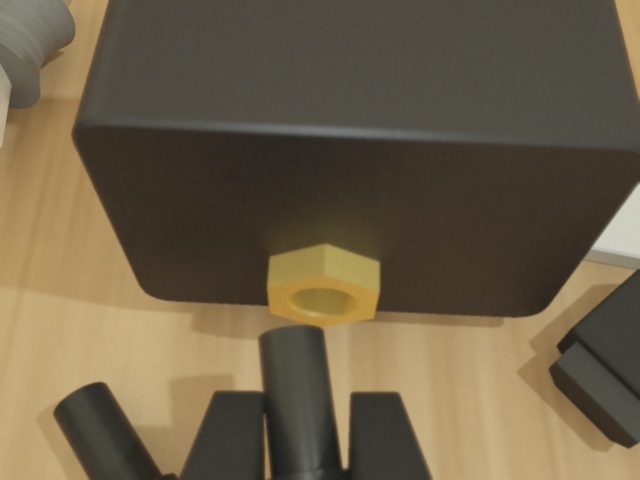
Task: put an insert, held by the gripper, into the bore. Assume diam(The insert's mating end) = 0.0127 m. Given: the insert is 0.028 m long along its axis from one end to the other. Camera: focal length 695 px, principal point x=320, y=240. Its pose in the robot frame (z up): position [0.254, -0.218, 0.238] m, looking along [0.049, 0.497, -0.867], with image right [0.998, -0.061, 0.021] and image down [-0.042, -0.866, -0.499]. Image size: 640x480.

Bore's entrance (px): x=322, y=303
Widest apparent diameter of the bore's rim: 70 px
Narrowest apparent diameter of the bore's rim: 29 px
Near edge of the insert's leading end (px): x=291, y=325
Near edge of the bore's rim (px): x=323, y=287
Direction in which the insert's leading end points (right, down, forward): [-0.13, -0.90, 0.42]
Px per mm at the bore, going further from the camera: 2.0
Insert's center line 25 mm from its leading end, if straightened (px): x=281, y=471
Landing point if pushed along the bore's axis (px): x=294, y=282
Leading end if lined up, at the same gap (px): x=320, y=354

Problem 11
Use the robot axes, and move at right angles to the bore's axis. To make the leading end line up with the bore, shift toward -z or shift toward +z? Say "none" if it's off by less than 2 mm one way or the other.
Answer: -z

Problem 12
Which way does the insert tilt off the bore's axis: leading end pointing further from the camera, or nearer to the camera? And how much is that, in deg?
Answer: Nearer, 4.9°

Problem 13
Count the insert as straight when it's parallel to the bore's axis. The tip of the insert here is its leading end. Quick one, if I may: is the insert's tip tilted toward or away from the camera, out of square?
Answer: Toward

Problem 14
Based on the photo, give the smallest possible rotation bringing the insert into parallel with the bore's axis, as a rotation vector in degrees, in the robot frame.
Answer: [-5, 1, -10]

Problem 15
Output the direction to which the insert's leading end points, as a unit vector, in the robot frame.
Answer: [-0.07, 0.99, 0.09]

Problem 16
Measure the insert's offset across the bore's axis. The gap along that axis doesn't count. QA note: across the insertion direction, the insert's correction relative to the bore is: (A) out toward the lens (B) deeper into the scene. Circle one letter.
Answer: B

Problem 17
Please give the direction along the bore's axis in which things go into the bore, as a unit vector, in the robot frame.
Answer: [0.10, 0.99, 0.00]

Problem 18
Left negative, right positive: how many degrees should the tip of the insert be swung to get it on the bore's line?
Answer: 10.0°
